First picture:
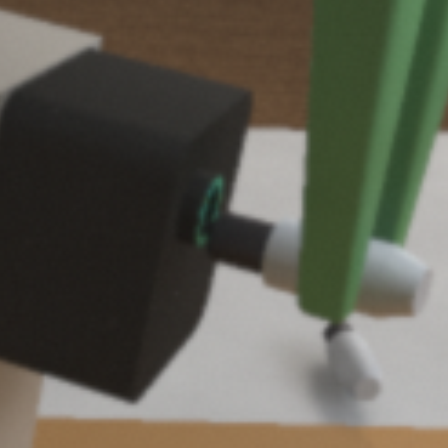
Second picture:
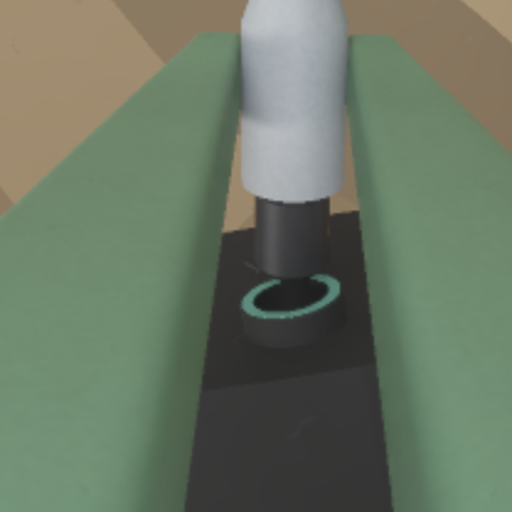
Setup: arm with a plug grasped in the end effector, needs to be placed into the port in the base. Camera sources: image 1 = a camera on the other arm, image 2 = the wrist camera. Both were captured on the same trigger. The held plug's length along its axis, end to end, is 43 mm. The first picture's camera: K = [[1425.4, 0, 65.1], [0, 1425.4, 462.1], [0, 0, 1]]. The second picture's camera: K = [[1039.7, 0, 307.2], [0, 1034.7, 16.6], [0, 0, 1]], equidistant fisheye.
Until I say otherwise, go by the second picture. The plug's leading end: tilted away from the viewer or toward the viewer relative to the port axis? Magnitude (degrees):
away, 6°

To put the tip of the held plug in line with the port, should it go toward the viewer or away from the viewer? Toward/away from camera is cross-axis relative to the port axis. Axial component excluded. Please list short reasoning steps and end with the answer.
The second picture: leading end at (291, 270), port at (291, 295)
The first picture: leading end at (214, 234), port at (209, 211)
Let g be the gap along the axis, d the offset away from the second picture's camera, and s the offset to the right in the second picture
s ≈ 0.8 mm
In the second picture it looks 3.5 mm out along the axis: 0.91 g + 0.41 d = 3.5
In the first picture it looks 4.1 mm across the axis (down is positive): 0.9 d + 0.43 s = 4.1
Solving: g = 2.0 mm, d = 4.2 mm
Final answer: toward

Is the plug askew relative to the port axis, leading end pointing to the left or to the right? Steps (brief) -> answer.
Leading end at (291, 270)
30 mm back along its center line: (294, 69)
If it were straight, that would be at (250, 67)
The difference has a component of 42.4 px to the right
At about 7.54 px/mm, that's 42.4 / 7.54 = 5.6 mm
Its back end leans asin(5.6 / 30) = 11° that way, so its leading end points to the left
Final answer: left
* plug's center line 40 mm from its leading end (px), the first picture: (405, 287)
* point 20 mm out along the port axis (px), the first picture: (307, 239)
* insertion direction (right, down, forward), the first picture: [-0.92, -0.32, 0.24]
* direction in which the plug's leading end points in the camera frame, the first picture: [-0.84, -0.31, 0.44]
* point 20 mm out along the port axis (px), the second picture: (262, 161)
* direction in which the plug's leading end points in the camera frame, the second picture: [-0.02, 0.97, 0.25]
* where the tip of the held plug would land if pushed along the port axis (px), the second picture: (294, 282)
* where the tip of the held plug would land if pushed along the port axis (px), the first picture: (204, 232)
